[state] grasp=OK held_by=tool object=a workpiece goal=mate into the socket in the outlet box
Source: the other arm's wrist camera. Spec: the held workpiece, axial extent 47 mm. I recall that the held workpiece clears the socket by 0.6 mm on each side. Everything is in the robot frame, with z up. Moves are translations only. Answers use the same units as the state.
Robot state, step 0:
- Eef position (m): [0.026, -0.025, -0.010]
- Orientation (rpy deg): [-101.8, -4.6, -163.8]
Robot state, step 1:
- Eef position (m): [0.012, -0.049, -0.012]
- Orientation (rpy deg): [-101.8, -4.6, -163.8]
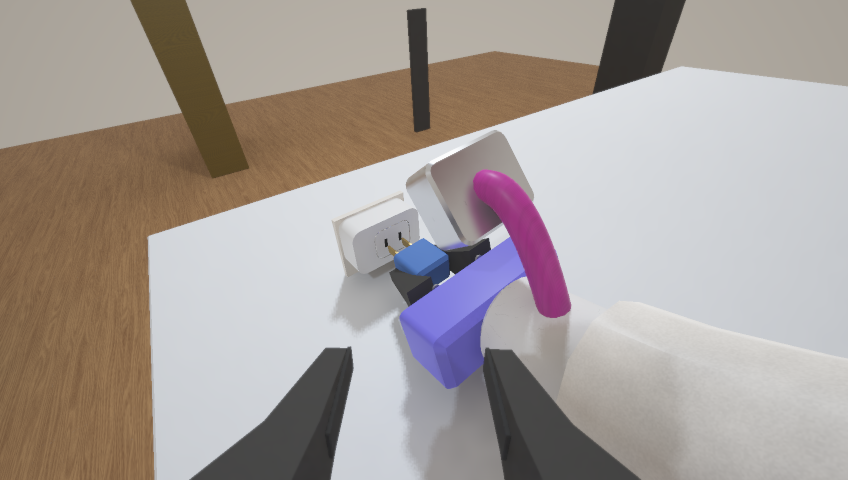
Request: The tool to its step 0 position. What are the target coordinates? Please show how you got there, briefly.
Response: Now at [0.012, -0.049, -0.012]
Move by [0.014, 0.024, 0.002]
x: 0.012 + 0.014 = 0.026
y: -0.049 + 0.024 = -0.025
z: -0.012 + 0.002 = -0.010
Final answer: [0.026, -0.025, -0.010]
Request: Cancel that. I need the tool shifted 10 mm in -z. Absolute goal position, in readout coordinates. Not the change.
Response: [0.012, -0.049, -0.022]
